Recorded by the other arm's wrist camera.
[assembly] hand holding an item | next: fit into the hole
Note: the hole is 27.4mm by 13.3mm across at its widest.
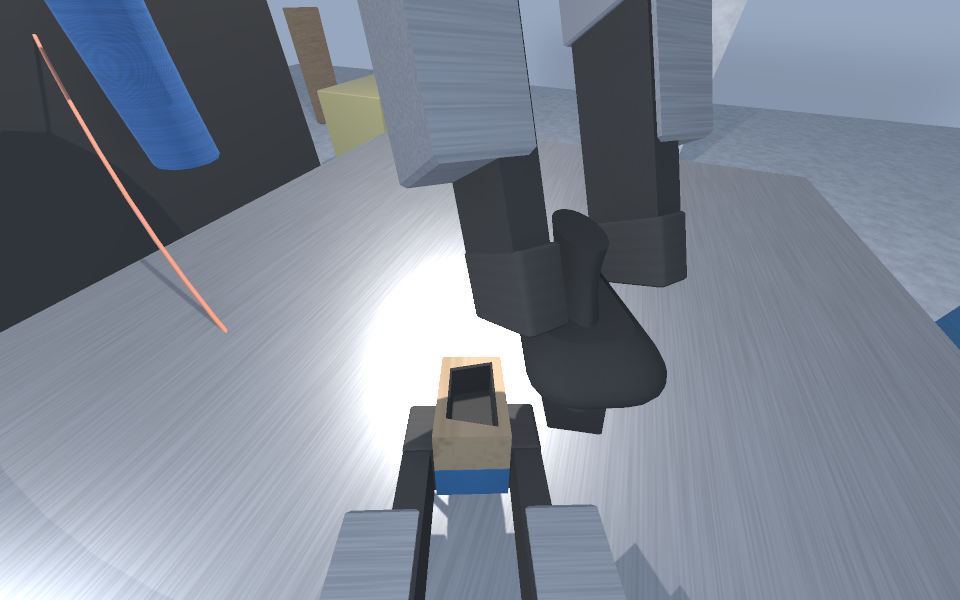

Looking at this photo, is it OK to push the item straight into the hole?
Not yet. Tilt the item's back end 3.9° right and 5.3° farther from the camera, pivoting on its tip. Turn it 2.5° counterclockwise, as seen from its back end. Shift the item 27.2 mm left and 4.5 mm farther from the camera. Then push it straight in.
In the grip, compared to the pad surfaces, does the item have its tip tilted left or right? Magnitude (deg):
2.2° right
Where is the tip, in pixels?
(563, 396)
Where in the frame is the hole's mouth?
(471, 390)
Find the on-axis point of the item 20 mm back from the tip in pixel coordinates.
(567, 340)
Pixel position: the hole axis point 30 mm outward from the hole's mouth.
(470, 305)
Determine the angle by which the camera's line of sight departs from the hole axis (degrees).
48.5
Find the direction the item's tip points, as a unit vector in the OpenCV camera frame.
[0.08, 0.86, 0.50]
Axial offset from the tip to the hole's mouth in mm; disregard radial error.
5.4 mm
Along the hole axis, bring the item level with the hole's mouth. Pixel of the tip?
(561, 410)
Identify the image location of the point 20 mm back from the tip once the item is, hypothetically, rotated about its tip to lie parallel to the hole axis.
(572, 336)
